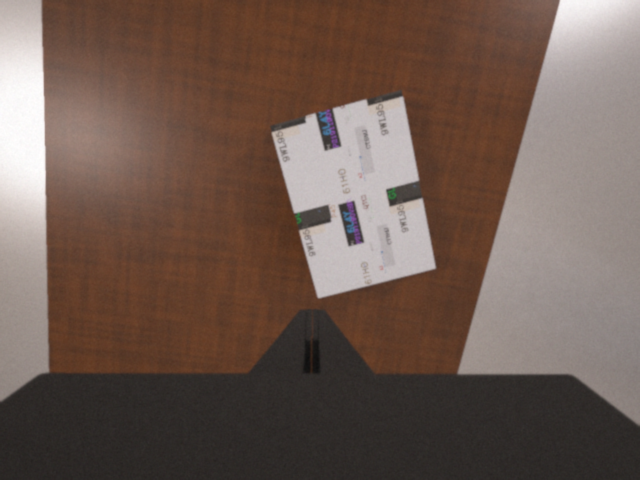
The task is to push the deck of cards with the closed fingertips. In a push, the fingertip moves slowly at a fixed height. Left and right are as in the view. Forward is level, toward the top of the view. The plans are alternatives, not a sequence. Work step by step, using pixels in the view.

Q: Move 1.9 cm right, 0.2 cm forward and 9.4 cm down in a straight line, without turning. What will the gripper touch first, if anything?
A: Path of the gripper's tip: [312, 330] to [341, 259]
Height above the table: 7.1 cm to -2.3 cm
After 5.4 cm, a finger hits the deck of cards at [336, 266].
Answer: The deck of cards

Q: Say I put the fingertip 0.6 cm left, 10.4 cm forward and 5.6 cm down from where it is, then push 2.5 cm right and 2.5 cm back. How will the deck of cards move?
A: Center of mass: [354, 199]
Path: [299, 78] to [348, 132]
Looking along the push, its line passes 2.0 cm left of the center of mass.
Pushing on the left turns it clockwise.
Answer: It slides, and turns clockwise by about 10° (seen from above).
